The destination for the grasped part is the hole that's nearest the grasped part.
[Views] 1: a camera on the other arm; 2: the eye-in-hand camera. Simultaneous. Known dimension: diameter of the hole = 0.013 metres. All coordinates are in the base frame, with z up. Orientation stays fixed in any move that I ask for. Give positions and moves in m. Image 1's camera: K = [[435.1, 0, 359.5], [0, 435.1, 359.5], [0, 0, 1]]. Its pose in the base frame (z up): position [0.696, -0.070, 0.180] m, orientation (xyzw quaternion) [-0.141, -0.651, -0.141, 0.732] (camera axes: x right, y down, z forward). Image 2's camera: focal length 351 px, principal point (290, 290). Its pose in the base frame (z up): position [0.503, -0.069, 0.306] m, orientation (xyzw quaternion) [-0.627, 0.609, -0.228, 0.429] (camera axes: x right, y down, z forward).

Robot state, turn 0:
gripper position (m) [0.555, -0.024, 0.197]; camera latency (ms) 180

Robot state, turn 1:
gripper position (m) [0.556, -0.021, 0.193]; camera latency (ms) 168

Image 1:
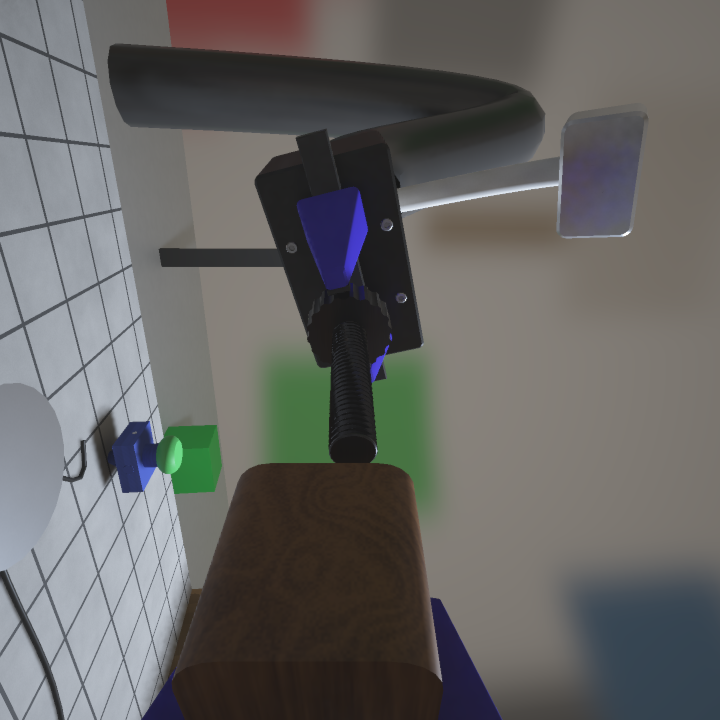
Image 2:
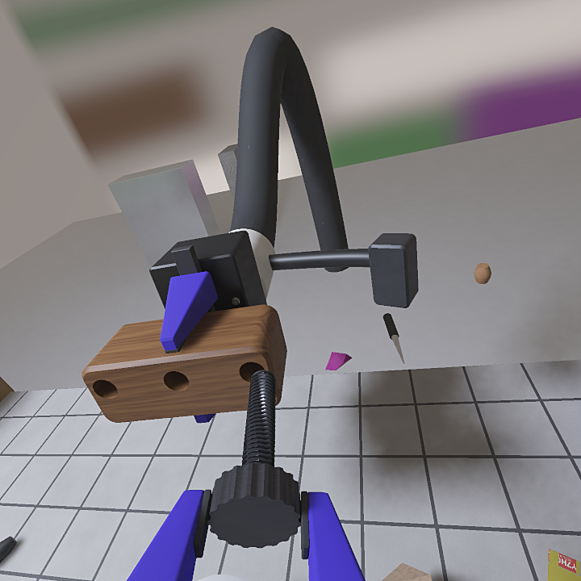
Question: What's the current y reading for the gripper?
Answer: -0.021

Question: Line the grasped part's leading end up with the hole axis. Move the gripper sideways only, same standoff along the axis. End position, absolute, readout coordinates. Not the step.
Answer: [0.555, -0.015, 0.193]
